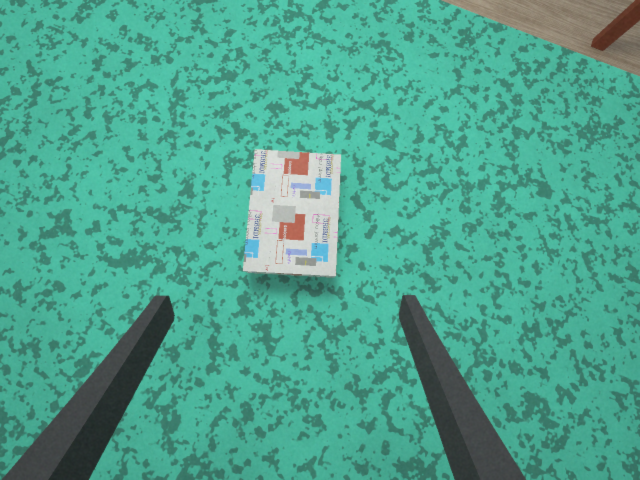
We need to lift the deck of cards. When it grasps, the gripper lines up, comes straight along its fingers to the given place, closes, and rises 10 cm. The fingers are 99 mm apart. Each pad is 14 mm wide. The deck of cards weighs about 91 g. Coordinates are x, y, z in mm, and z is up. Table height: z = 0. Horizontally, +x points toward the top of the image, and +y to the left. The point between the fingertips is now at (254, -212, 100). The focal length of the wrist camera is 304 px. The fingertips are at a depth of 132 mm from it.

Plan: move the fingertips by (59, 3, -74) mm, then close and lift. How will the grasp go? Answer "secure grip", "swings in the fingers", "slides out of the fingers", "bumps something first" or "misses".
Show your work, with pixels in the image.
Open fingertips: (222, 216) and (361, 217)
Their height above the table: 26 mm
Way in: clear.
Between the pads: nothing. They close 3 mm short of it.
Answer: misses
